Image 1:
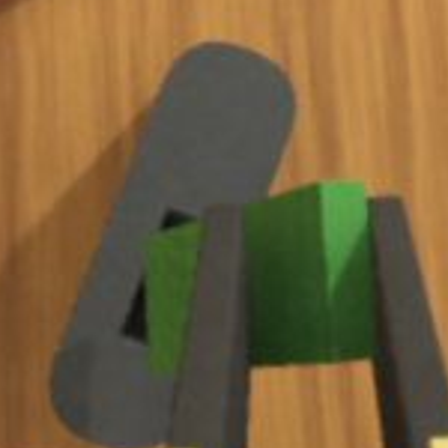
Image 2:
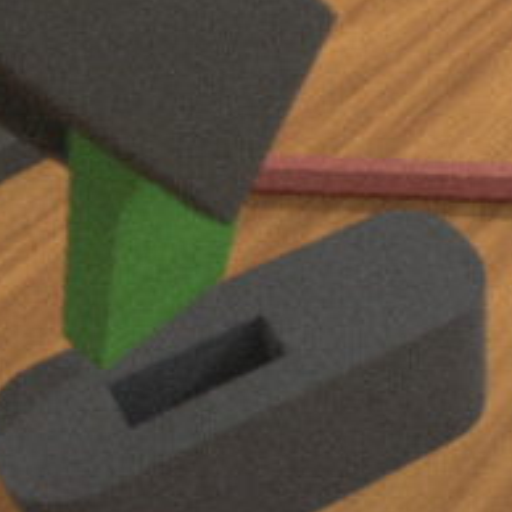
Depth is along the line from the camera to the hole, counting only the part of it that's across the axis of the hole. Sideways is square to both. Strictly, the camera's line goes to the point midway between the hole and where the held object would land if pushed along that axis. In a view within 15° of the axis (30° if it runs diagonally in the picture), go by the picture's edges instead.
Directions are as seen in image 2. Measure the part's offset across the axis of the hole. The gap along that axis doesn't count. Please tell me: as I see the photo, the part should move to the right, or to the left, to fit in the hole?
To the right
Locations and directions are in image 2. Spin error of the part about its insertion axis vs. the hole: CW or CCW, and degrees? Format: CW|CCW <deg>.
CCW 22
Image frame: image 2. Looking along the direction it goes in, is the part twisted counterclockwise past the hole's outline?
Yes.
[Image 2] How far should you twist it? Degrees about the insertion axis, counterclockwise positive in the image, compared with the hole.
-22
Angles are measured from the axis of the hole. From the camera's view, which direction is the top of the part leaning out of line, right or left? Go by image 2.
Right
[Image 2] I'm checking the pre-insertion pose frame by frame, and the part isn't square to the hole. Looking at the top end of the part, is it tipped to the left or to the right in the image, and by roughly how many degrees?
To the right, about 15°
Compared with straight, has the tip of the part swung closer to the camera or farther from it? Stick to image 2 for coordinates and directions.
farther
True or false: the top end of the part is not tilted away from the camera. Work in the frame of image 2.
True
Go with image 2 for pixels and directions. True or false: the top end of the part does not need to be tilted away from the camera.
False
